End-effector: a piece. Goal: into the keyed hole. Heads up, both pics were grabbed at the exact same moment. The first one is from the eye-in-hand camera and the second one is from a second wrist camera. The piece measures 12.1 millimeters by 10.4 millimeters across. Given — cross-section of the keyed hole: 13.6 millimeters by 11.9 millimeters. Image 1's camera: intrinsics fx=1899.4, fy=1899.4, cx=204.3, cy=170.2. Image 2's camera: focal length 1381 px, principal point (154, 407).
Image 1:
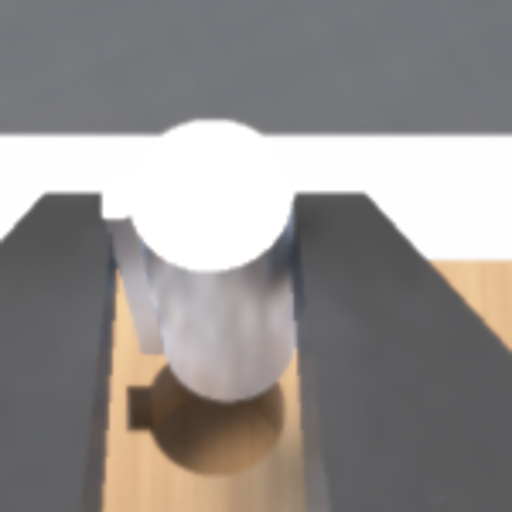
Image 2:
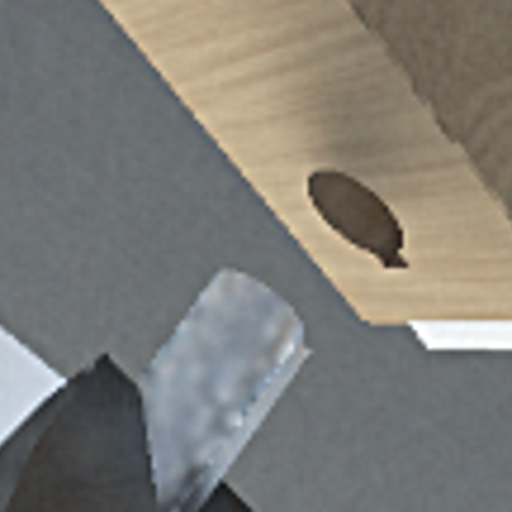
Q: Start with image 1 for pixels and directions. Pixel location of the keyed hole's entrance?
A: (215, 409)
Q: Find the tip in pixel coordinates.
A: (229, 336)
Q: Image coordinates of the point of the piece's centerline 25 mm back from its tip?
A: (212, 213)
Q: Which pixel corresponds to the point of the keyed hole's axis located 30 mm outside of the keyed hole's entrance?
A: (217, 268)
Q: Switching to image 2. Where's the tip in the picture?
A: (258, 306)
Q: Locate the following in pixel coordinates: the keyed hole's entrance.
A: (354, 213)
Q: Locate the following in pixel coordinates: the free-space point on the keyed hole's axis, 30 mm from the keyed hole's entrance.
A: (169, 434)
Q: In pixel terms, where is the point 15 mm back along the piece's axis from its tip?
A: (172, 424)
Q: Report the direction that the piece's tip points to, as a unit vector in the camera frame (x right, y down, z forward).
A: [0.57, -0.77, 0.28]
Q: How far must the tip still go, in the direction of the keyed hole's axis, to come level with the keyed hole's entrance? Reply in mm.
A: 14 mm
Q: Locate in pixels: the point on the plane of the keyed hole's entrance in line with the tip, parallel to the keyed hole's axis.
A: (342, 206)
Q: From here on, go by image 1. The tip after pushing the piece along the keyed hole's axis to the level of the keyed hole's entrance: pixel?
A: (227, 396)
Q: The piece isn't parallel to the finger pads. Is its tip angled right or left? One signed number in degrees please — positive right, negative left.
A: +3
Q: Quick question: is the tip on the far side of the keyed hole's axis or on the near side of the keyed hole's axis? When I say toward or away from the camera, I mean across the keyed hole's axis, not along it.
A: Far side
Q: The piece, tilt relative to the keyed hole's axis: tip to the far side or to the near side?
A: Far side
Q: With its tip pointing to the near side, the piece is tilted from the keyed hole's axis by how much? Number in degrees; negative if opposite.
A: -2
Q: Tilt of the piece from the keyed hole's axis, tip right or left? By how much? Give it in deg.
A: Right, 3°
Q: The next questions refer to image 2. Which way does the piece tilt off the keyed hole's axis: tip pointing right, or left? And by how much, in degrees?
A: Left, 4°
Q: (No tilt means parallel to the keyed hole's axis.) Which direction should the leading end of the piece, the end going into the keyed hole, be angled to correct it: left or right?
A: right
